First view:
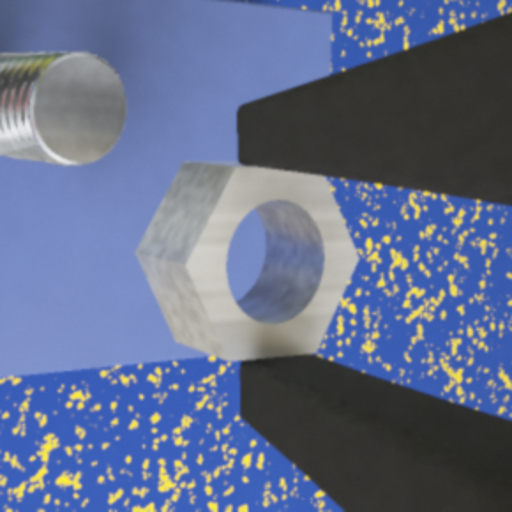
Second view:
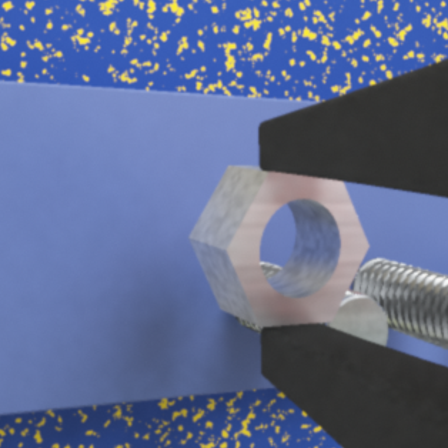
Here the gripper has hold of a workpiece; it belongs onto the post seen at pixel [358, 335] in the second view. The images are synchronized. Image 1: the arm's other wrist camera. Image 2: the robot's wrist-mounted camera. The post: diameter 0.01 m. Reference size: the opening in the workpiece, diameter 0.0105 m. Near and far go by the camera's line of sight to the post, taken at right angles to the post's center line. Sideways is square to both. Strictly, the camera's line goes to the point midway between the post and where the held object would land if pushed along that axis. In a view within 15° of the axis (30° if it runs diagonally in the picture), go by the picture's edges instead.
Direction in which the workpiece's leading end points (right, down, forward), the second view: [-0.47, 0.01, 0.88]
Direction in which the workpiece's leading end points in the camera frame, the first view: [-0.52, 0.04, 0.86]
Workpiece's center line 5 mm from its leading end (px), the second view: (282, 242)
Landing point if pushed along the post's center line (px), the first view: (217, 248)
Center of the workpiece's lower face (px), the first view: (220, 249)

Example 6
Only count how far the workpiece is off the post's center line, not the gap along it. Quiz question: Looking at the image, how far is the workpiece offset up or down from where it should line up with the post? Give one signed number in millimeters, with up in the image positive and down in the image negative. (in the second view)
+7 mm

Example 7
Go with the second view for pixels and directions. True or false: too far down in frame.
False

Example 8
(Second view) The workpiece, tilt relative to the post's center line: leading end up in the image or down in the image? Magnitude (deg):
0.0°
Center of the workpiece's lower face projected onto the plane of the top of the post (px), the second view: (256, 235)

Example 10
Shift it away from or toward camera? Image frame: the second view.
Away

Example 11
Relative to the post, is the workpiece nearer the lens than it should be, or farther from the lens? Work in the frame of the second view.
Nearer
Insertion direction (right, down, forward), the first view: [-0.54, 0.03, 0.84]
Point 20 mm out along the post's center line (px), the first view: (220, 117)
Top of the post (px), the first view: (81, 108)
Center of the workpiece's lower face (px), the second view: (258, 235)
